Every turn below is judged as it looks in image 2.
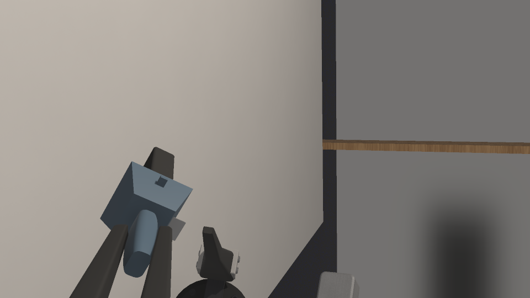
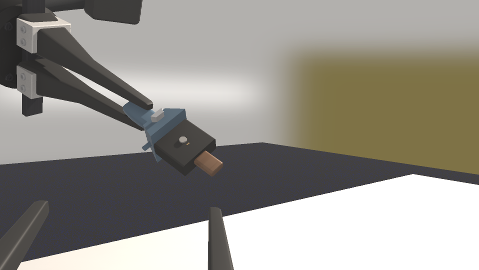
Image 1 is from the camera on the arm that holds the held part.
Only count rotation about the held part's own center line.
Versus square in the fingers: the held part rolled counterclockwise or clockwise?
counterclockwise
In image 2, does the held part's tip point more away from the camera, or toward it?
toward
